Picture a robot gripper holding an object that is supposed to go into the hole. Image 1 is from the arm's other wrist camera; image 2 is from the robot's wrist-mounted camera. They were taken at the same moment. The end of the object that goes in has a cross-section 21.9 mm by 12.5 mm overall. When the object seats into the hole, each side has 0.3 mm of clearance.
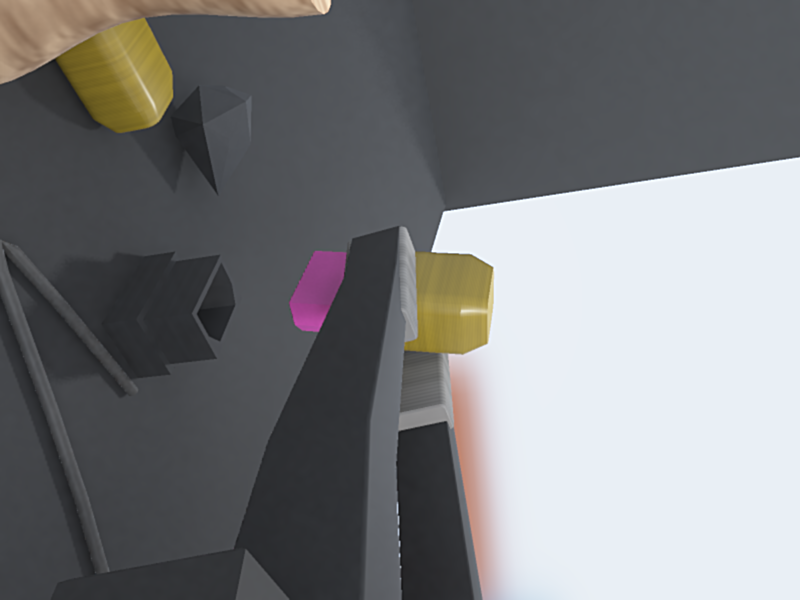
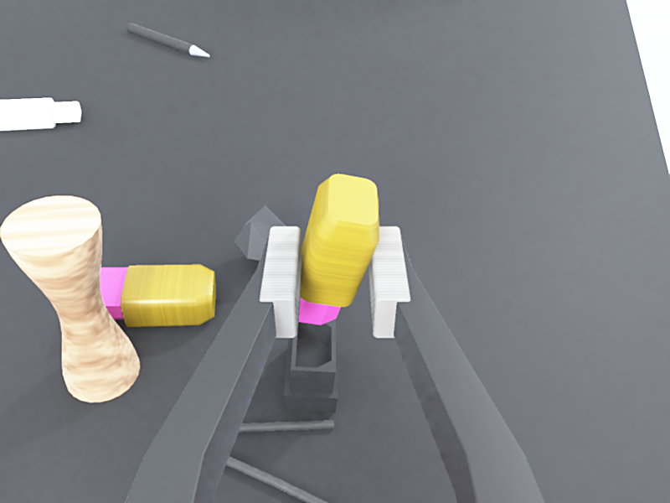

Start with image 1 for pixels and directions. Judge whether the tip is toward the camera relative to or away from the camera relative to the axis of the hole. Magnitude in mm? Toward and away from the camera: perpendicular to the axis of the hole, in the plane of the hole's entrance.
Toward, 0.2 mm
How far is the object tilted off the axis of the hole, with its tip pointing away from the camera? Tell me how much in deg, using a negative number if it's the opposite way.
+1
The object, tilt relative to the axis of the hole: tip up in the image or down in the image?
Up
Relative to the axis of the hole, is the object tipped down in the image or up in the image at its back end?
Down
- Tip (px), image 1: x=306, y=293
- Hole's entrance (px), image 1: x=219, y=305
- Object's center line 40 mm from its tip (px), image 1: x=454, y=302
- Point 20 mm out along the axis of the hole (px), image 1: x=286, y=296
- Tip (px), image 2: x=318, y=297
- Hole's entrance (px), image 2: x=314, y=342
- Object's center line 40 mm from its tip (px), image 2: x=345, y=220
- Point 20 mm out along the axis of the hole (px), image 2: x=317, y=307
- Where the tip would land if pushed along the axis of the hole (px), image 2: x=314, y=342
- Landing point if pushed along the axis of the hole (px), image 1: x=218, y=305
